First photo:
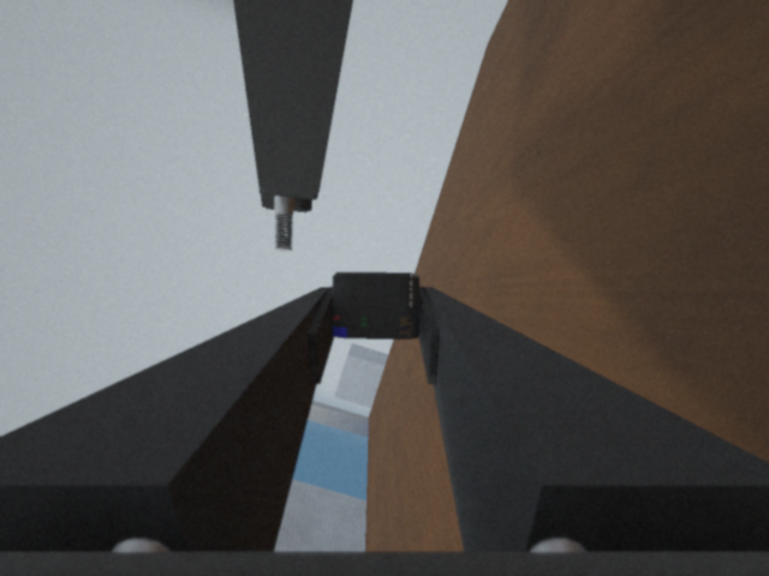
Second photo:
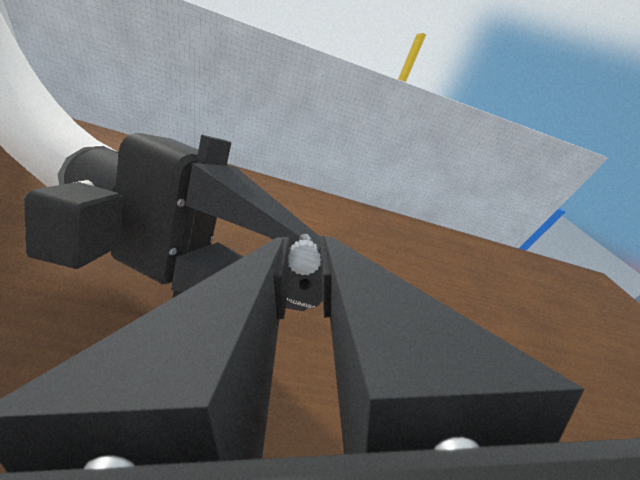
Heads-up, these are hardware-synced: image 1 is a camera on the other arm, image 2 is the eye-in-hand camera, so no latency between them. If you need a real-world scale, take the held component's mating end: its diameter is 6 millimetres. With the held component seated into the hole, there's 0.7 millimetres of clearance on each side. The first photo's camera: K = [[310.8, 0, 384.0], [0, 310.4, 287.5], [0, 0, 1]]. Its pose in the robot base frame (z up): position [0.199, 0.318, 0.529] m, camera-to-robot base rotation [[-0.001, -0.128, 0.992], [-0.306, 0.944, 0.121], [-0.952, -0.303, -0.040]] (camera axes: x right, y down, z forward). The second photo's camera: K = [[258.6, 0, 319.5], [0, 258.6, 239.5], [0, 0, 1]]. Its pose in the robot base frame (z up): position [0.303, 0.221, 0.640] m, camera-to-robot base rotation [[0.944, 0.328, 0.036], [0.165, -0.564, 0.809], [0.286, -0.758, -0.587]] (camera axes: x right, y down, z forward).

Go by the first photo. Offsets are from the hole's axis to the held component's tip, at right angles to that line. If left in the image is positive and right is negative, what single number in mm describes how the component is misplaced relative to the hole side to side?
+31.2 mm
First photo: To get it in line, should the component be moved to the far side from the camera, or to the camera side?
To the far side from the camera, 4.1 mm.
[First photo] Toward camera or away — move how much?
4.1 mm away from the camera.
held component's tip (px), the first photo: [283, 250]
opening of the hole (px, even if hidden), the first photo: [376, 273]
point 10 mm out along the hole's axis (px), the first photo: [377, 244]
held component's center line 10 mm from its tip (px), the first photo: [284, 219]
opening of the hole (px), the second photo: [304, 285]
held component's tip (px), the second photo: [305, 239]
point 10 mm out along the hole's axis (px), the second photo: [304, 295]
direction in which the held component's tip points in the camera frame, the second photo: [-0.04, -0.36, 0.93]
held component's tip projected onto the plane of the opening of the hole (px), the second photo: [305, 234]
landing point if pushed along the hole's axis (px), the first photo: [283, 270]
